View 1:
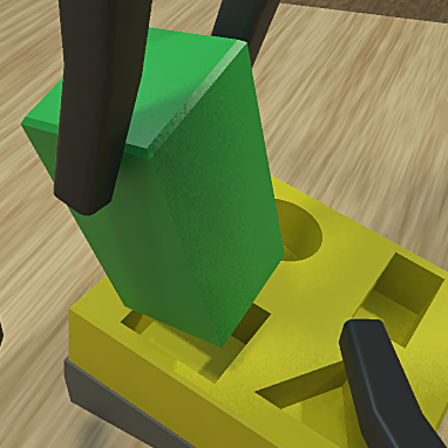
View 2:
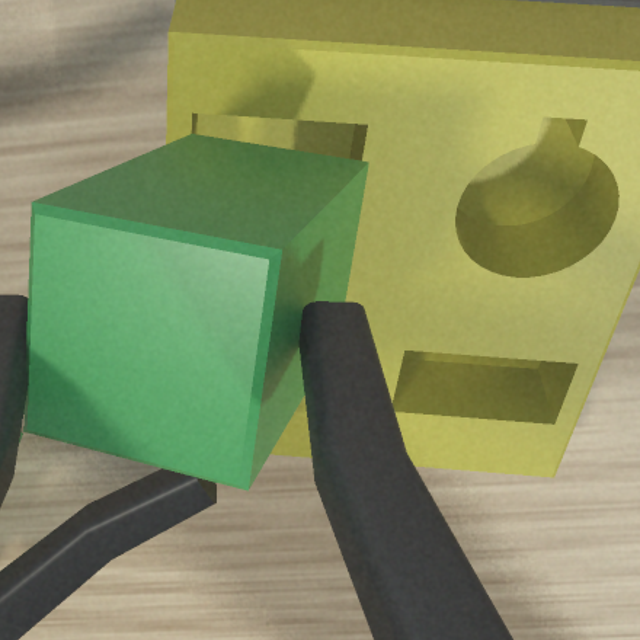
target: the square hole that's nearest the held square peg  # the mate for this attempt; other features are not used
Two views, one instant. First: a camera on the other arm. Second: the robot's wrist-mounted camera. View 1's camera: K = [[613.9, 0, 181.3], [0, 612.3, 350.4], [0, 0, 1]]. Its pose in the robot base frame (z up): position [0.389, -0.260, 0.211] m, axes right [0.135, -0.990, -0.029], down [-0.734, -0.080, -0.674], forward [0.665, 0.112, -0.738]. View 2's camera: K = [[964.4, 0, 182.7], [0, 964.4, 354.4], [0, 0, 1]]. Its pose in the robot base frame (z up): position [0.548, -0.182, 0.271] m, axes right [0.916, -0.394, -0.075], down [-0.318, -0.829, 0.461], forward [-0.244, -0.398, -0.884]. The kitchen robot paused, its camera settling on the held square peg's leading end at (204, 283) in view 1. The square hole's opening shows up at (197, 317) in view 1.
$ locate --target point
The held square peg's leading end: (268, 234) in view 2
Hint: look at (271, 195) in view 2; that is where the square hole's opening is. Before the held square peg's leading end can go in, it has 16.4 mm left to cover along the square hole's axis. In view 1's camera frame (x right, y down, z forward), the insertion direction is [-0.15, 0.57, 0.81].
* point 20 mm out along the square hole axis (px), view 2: (270, 248)
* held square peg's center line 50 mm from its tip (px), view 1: (155, 149)
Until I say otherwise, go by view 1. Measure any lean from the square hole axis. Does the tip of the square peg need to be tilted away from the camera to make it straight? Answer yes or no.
no
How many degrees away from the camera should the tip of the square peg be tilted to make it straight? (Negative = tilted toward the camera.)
-9°
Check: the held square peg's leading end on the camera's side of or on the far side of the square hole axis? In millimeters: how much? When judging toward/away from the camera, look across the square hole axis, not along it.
0 mm
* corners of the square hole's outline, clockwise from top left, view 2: (192, 112), (368, 124), (343, 269), (186, 257)
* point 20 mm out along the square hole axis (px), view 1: (210, 275)
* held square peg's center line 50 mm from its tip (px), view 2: (183, 310)
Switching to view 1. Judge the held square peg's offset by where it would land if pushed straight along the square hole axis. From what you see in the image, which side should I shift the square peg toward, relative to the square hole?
The right
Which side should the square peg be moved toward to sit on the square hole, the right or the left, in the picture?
right
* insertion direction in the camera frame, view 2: [0.08, -0.64, 0.76]
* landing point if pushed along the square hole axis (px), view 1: (194, 317)
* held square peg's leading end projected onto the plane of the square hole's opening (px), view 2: (269, 191)
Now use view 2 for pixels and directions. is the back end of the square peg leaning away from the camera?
no
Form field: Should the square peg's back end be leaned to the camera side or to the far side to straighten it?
The back end should be leaned 19° to the far side.
